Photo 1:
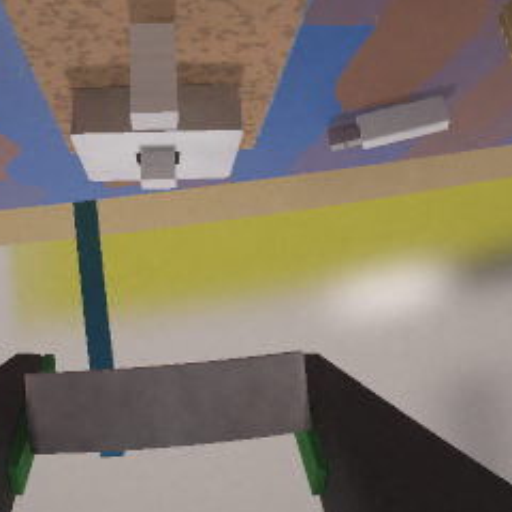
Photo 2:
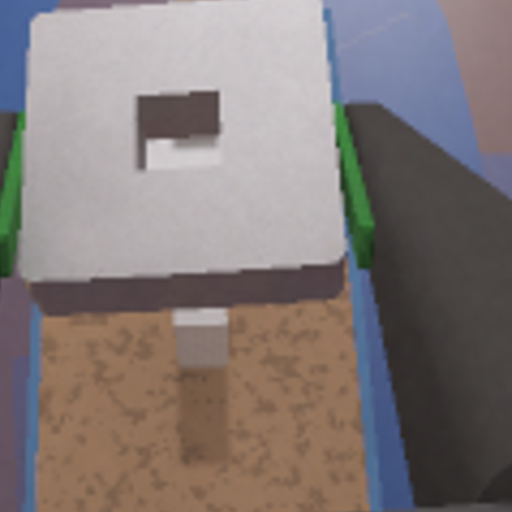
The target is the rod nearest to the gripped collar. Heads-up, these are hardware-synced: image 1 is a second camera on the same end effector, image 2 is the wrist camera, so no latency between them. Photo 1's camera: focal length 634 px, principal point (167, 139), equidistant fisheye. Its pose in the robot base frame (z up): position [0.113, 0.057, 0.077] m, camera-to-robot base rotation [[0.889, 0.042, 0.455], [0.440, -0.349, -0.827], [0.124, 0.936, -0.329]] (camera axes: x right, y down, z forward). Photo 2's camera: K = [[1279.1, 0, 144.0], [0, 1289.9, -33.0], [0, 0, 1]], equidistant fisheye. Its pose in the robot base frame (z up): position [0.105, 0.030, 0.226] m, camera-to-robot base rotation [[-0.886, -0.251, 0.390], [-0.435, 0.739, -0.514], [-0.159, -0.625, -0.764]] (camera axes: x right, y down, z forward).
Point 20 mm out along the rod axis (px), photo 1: (156, 228)
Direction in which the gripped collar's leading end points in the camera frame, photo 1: [-0.09, -0.93, 0.36]
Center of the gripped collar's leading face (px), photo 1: (164, 366)
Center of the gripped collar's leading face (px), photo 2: (186, 173)
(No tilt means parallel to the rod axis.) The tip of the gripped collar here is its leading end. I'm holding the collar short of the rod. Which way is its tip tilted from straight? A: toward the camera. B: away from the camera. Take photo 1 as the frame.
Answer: B
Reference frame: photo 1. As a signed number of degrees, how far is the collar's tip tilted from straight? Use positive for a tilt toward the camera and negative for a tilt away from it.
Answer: -1.7°
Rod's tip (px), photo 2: (200, 301)
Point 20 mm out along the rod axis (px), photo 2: (196, 246)
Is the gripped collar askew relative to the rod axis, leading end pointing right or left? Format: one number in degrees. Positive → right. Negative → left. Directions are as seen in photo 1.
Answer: -3.5
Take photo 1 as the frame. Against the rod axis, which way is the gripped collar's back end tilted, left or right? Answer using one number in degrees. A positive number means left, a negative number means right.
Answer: -3.5
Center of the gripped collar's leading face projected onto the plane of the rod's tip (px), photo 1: (158, 118)
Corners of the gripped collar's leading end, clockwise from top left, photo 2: (46, 60), (321, 39), (345, 299), (36, 317)
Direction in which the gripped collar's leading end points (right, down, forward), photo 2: [0.12, 0.61, 0.79]
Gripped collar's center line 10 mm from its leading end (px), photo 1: (169, 424)
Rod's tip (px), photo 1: (154, 121)
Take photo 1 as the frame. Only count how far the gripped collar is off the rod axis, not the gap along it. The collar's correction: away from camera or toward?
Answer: Away from the camera.
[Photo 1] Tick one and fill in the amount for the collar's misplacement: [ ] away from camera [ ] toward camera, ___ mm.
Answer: Toward camera, 1.4 mm
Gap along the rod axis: 44.1 mm
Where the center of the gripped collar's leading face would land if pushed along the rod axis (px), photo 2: (195, 308)
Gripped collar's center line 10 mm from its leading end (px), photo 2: (178, 136)
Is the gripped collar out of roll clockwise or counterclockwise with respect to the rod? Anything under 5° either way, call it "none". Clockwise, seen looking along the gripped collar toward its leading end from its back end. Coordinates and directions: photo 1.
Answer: none
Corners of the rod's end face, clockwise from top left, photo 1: (129, 113), (177, 112), (177, 128), (132, 129)
